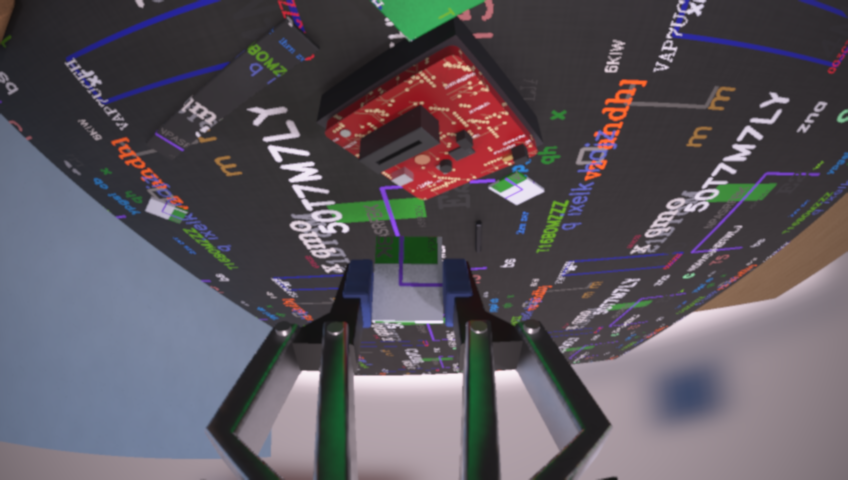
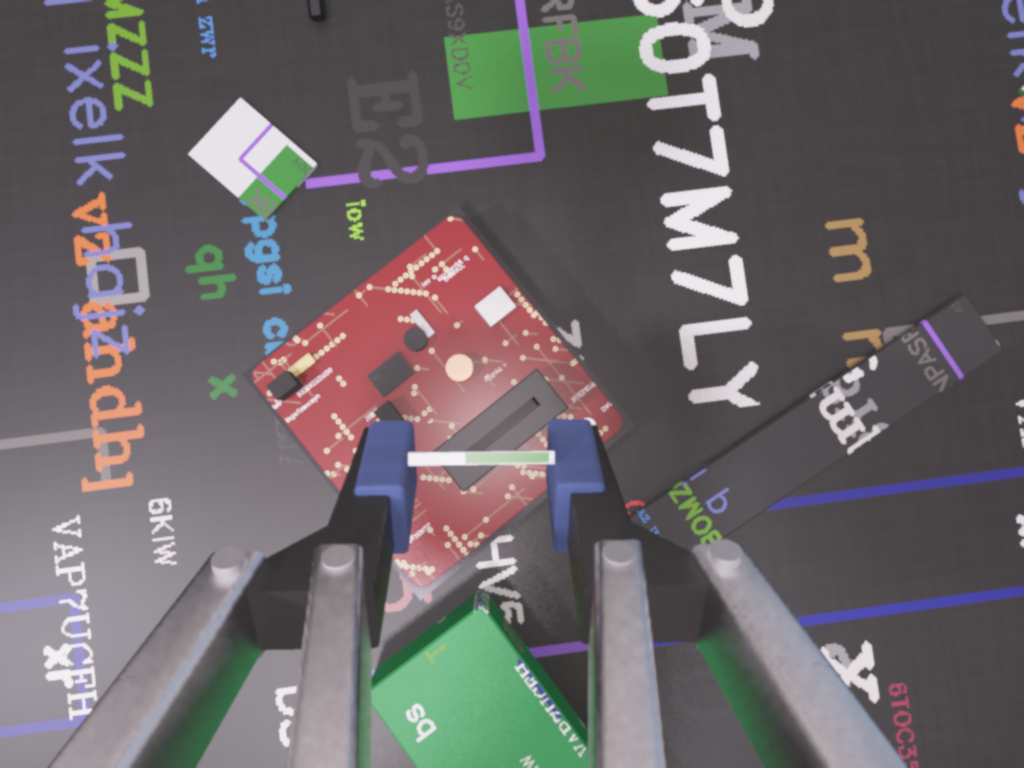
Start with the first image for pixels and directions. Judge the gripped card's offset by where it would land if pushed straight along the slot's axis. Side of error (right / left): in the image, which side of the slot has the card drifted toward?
Right

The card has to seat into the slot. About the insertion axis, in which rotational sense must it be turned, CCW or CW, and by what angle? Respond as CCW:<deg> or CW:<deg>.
CCW:38

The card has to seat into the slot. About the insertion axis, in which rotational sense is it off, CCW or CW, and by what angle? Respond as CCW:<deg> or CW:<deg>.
CW:38

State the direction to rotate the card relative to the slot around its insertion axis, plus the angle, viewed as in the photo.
counterclockwise, 38°

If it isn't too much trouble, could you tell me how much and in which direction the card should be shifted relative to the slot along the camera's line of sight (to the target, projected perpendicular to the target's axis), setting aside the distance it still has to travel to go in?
5.7 mm away from the camera

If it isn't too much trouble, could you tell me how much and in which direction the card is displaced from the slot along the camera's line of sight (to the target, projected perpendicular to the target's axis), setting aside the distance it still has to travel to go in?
5.7 mm toward the camera
